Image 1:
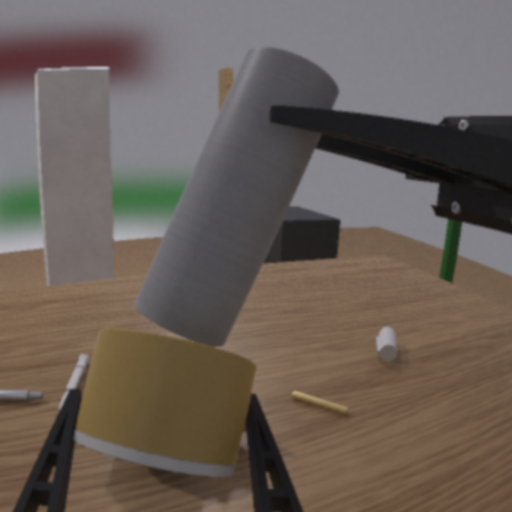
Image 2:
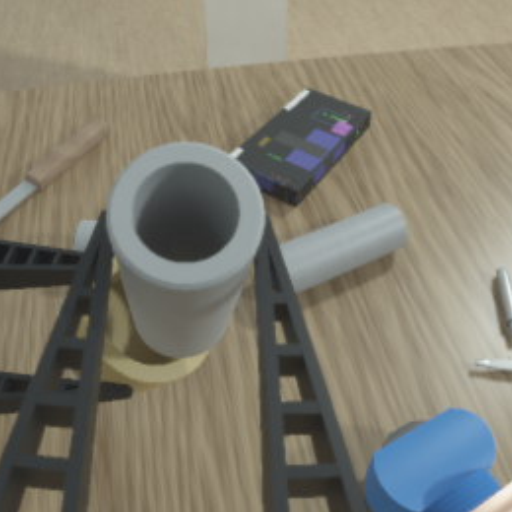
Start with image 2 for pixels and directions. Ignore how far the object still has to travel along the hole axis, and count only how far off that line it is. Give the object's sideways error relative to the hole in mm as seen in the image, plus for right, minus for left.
+5.9 mm
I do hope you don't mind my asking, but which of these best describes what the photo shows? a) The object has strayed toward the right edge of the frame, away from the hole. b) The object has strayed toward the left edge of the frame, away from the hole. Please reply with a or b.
a
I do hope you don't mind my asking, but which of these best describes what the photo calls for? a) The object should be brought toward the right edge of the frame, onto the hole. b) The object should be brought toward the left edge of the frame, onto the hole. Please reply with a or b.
b
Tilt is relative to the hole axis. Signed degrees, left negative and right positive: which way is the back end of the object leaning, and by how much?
-25°
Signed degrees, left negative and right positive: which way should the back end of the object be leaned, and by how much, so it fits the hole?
+25°
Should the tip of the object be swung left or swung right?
It should be swung left.
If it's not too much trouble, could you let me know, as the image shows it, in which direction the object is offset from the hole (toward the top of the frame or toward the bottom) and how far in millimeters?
Toward the bottom of the frame, 1.0 mm
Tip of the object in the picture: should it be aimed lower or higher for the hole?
lower
